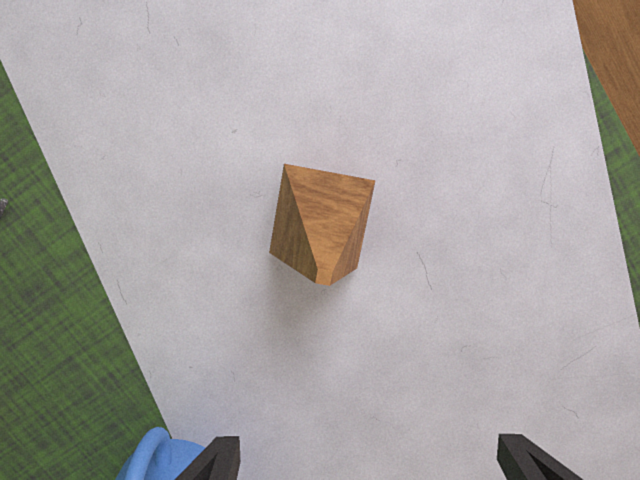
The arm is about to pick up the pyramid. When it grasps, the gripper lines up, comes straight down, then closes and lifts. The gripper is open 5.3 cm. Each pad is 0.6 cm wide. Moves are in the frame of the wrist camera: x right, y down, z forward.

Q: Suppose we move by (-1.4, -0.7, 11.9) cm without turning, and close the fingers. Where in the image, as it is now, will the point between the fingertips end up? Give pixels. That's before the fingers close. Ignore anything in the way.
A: (310, 319)

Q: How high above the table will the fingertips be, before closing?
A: 10.5 cm

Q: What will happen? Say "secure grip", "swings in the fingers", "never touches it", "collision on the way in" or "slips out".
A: never touches it
